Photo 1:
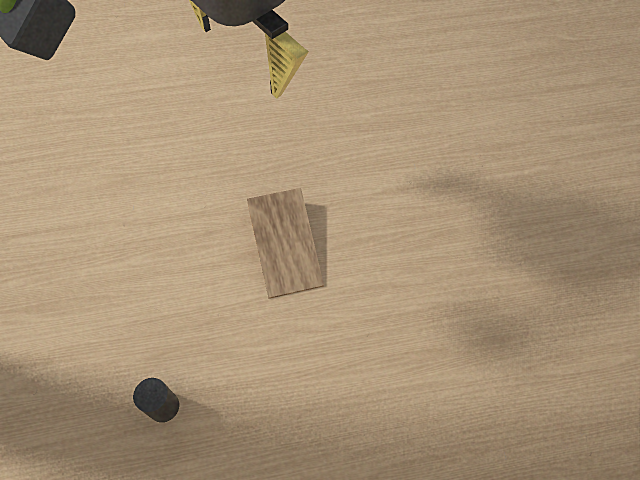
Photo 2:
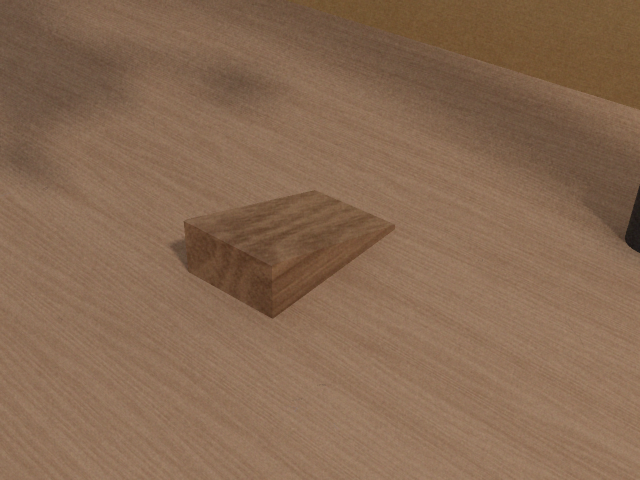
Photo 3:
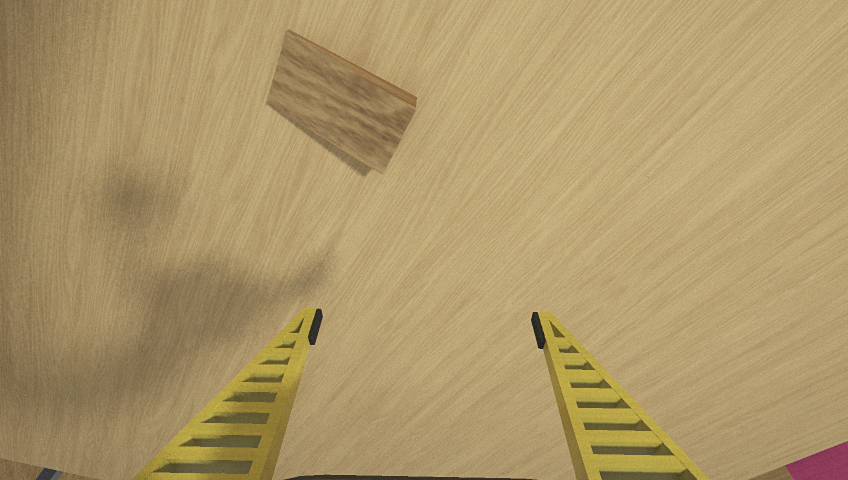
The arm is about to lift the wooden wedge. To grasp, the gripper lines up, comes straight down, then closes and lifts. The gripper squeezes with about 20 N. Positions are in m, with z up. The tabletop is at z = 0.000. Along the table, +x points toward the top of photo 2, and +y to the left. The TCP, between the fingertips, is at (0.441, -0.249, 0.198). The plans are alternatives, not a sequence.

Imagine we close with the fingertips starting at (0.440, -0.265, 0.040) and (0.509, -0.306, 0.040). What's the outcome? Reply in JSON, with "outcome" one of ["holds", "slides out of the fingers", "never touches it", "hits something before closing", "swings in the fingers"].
{"outcome": "never touches it"}

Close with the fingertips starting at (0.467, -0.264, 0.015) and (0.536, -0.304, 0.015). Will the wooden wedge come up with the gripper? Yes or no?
No

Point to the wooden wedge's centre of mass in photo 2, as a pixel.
(278, 244)
